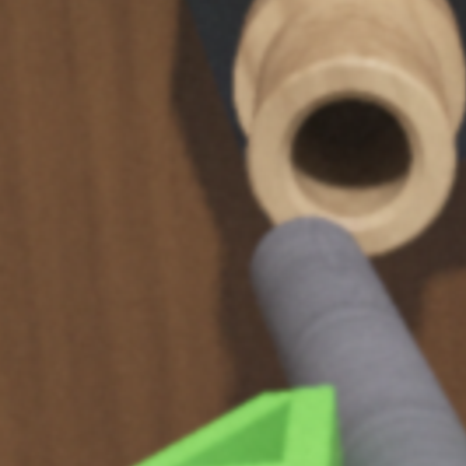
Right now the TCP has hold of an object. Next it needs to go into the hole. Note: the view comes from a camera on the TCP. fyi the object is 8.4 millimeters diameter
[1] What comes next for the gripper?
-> Tilt the object's rear end 9° left, pivoting on its leading end. Move the object 3 mm right and 6 mm closer to the camera. Then push it straight in.
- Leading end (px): (308, 271)
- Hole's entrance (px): (351, 161)
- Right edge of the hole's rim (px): (413, 163)
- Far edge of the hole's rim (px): (349, 220)
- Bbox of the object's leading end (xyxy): [250, 215, 365, 326]
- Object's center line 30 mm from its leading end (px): (376, 415)
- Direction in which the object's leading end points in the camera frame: [-0.19, -0.35, 0.92]
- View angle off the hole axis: 16°
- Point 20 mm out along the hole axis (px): (351, 243)
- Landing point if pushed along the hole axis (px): (310, 233)
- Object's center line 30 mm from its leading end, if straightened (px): (300, 431)
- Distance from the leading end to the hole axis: 6 mm
